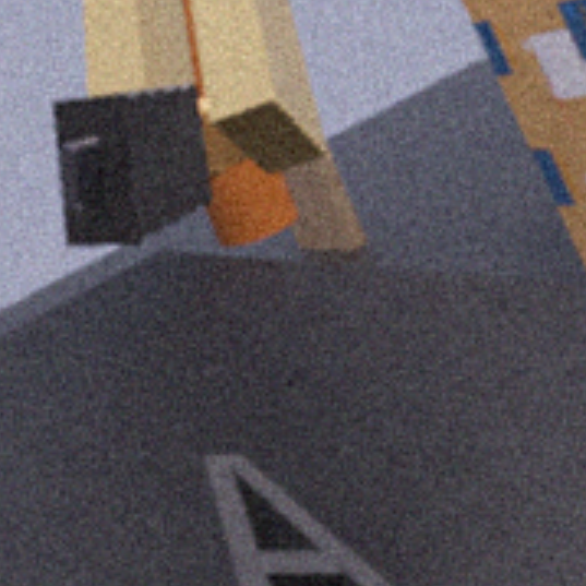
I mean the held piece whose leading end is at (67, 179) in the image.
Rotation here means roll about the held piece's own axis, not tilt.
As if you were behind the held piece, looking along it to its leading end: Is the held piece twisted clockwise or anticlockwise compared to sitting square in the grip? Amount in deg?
13.5 deg anticlockwise
